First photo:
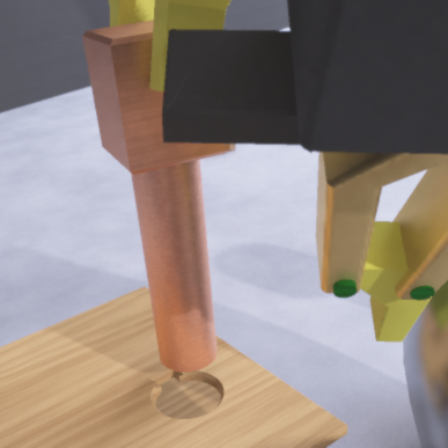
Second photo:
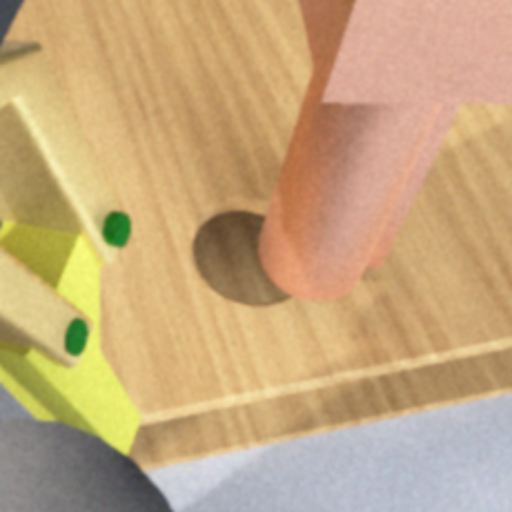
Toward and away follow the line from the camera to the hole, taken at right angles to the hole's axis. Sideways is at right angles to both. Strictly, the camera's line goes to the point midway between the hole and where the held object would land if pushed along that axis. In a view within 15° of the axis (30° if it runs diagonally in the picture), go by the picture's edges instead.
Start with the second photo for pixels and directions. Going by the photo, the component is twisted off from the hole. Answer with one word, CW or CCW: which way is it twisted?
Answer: CW
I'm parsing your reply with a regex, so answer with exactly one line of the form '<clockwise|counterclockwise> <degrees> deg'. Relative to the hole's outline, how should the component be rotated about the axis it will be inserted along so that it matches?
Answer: counterclockwise 13 deg
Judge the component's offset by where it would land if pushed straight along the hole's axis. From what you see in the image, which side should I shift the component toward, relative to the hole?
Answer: The left
